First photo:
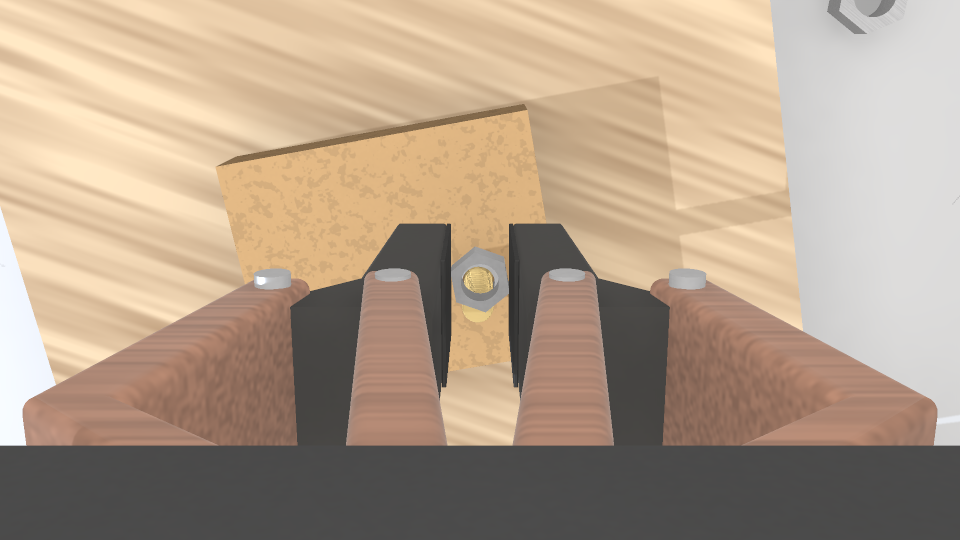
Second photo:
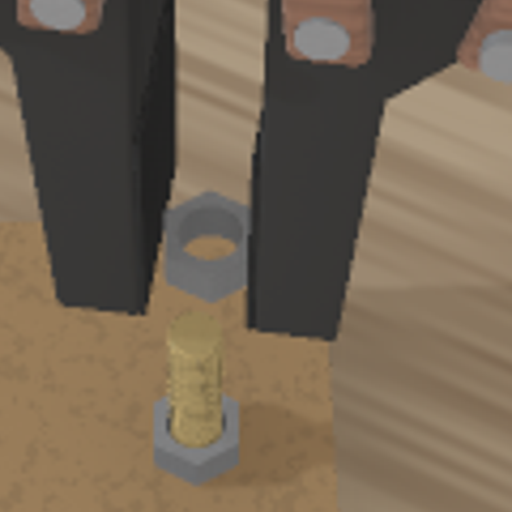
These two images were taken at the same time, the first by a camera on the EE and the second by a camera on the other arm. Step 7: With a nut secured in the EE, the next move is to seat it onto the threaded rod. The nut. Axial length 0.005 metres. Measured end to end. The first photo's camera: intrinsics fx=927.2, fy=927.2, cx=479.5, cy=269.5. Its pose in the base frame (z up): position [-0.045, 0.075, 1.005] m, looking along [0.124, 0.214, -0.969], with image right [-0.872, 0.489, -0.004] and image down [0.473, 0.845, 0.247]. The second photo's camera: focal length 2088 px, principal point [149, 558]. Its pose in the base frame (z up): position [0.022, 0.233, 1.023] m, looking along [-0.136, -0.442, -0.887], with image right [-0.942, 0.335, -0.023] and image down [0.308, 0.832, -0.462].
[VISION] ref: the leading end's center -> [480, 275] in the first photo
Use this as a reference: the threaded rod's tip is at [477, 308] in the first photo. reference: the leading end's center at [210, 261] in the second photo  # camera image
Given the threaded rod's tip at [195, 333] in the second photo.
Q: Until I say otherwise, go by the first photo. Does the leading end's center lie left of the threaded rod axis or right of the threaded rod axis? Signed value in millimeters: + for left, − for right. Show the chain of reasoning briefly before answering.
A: Leading end at [480, 275], threaded rod at [477, 308]
Gap along the axis ≈ 3.1 mm
Pushed straight on, it lands at [480, 271]
Its miss has a component of 1.9 px right
Scale that way ≈ 5.39 px/mm
Offset = 1.9 / 5.39 = 0.4 mm
Answer: -0.4

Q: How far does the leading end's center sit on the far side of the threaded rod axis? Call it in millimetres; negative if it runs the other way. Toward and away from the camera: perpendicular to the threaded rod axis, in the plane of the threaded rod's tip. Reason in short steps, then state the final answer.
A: The first photo: leading end at [480, 275], threaded rod at [477, 308]
The second photo: leading end at [210, 261], threaded rod at [195, 333]
Let g be the gap along the axis, d the offset away from the first photo's camera, and s the offset to the right in the first photo
s ≈ 0.4 mm
In the first photo it looks -5.9 mm out along the axis: 0.29 g + 0.96 d = -5.9
In the second photo it looks 7.5 mm out along the axis: 0.55 g - 0.82 d - 0.15 s = 7.5
Solving: g = 3.2 mm, d = -7.1 mm
Answer: -7.1

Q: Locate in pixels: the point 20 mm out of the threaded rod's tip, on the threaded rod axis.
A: [477, 342]

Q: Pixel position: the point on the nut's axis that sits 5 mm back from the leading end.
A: [480, 282]

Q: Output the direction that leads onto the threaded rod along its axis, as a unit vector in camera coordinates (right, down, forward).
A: [0.00, -0.25, 0.97]

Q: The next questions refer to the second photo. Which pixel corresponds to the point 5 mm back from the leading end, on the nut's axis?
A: [210, 233]

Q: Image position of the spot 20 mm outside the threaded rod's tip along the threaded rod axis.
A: [194, 218]

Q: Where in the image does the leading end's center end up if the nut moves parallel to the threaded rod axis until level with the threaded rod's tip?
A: [210, 279]

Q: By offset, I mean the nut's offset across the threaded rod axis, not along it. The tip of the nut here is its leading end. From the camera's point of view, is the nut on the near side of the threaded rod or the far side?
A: The far side.
